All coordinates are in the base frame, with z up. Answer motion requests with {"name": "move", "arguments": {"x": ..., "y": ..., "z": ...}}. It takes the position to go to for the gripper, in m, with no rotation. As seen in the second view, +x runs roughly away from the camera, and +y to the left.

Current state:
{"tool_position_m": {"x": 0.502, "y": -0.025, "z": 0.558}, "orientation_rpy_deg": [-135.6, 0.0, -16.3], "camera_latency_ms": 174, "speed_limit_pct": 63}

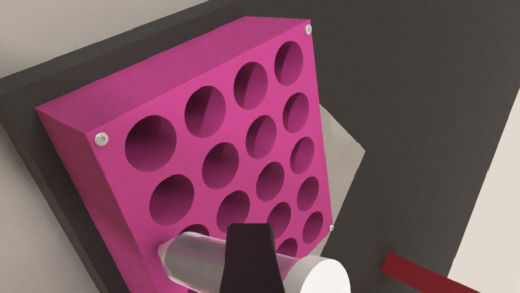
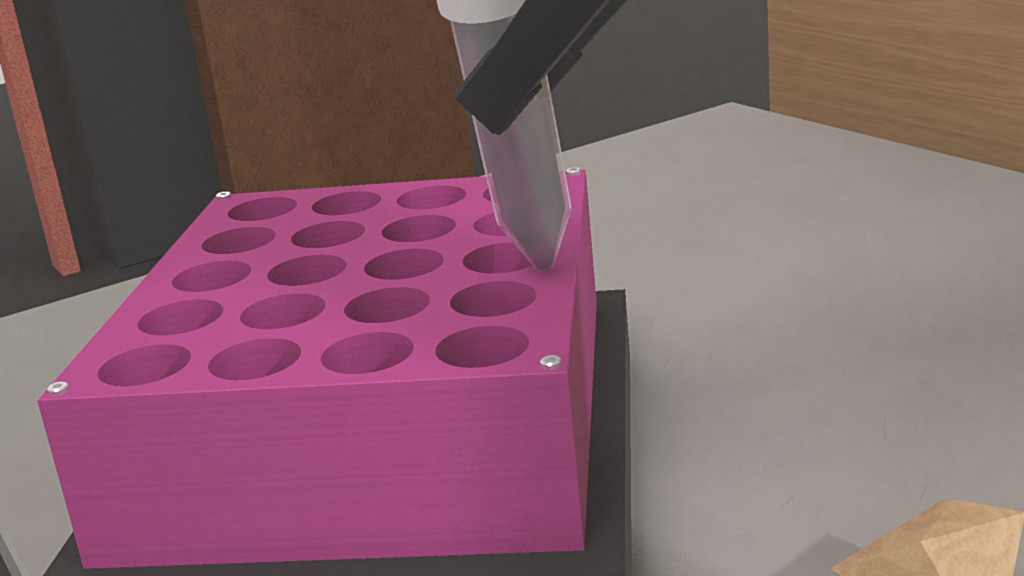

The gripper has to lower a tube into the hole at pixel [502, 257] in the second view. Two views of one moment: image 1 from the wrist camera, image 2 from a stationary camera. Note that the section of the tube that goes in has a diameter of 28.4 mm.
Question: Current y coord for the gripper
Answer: -0.025 m
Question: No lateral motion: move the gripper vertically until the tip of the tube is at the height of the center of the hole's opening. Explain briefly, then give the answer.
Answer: Now at {"x": 0.502, "y": -0.025, "z": 0.558}
Move by {"x": 0.000, "y": 0.000, "z": -0.001}
x: 0.502 + 0.000 = 0.502
y: -0.025 + 0.000 = -0.025
z: 0.558 - 0.001 = 0.557
Answer: {"name": "move", "arguments": {"x": 0.502, "y": -0.025, "z": 0.557}}
